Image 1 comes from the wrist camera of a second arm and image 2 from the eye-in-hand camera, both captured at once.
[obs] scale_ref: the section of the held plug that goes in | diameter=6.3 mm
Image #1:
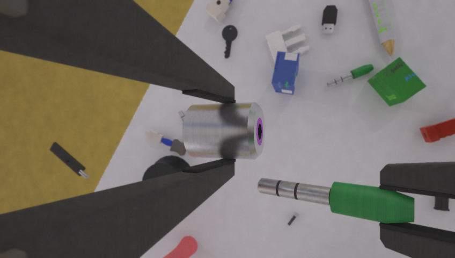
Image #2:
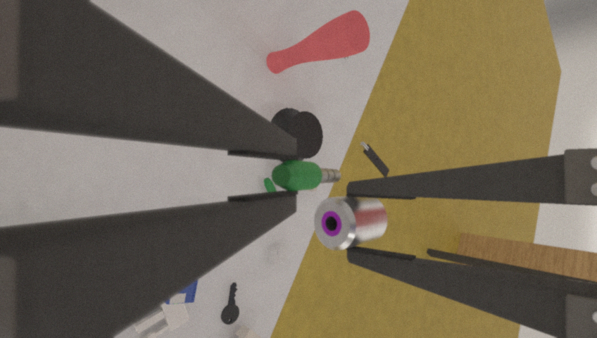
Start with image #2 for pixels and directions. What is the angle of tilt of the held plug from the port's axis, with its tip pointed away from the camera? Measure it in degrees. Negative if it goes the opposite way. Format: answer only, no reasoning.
18

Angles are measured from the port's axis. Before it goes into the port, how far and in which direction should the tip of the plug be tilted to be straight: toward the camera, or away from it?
18° toward the camera

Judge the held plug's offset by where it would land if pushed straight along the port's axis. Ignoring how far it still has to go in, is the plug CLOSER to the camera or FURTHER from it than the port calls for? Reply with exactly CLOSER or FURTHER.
CLOSER

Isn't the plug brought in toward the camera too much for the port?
Yes

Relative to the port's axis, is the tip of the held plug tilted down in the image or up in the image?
Up

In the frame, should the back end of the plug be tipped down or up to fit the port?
up
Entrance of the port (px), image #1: [259, 131]
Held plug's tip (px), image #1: [260, 185]
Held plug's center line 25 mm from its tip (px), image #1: [319, 194]
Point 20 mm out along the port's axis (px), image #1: [307, 131]
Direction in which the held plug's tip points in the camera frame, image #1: [-0.79, 0.00, 0.61]
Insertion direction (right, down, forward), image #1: [-0.94, 0.00, 0.34]
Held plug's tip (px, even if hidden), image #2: [335, 175]
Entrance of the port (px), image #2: [331, 223]
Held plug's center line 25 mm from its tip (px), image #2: [314, 175]
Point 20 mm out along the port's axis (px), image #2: [302, 228]
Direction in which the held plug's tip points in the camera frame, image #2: [0.42, 0.02, 0.91]
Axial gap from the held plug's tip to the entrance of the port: 0.8 mm
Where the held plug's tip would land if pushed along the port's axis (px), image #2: [336, 175]
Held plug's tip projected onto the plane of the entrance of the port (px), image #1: [258, 184]
